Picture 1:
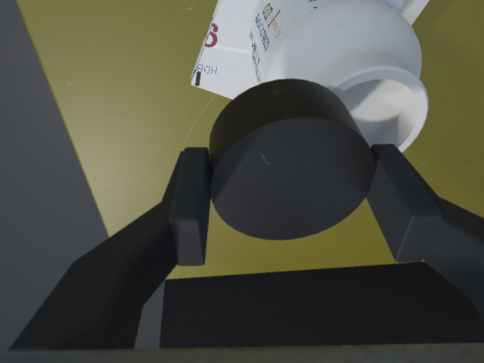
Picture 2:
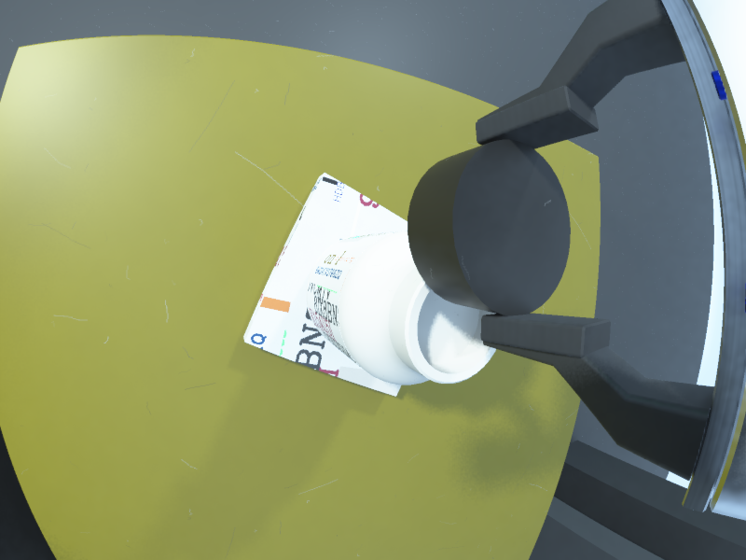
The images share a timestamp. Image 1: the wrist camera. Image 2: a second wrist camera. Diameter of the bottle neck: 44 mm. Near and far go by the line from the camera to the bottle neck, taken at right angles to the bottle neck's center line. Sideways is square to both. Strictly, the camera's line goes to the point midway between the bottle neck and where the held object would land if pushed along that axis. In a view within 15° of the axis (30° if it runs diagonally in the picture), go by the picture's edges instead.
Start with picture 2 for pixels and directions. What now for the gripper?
Shift the gripped cap 31.0 mm down in the image and 4.5 mm away from the camera. Then guide it straight on.
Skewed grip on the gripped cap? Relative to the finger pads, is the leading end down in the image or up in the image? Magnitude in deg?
up, 4 degrees
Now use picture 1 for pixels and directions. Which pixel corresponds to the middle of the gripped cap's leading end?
[280, 145]
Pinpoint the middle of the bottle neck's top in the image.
[365, 127]
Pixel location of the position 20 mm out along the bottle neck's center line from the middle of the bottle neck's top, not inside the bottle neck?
[388, 162]
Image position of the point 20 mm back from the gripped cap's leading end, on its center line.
[291, 184]
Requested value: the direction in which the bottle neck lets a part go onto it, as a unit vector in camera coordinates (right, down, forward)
[-0.09, -0.68, 0.73]
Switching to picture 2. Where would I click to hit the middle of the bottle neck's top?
[462, 323]
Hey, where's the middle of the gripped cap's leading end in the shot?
[472, 229]
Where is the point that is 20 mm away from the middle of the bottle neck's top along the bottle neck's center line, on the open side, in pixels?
[503, 335]
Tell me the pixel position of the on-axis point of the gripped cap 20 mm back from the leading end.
[518, 227]
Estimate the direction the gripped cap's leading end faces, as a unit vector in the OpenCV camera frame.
[-0.41, -0.08, 0.91]
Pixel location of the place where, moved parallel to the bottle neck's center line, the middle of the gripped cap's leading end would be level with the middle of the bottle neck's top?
[462, 230]
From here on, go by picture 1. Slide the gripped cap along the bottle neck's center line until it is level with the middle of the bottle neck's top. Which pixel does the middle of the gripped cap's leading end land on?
[278, 136]
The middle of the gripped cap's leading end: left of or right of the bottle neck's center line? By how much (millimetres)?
left, 28.6 mm
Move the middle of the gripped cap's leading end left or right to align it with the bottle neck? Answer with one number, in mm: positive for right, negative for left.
28.6
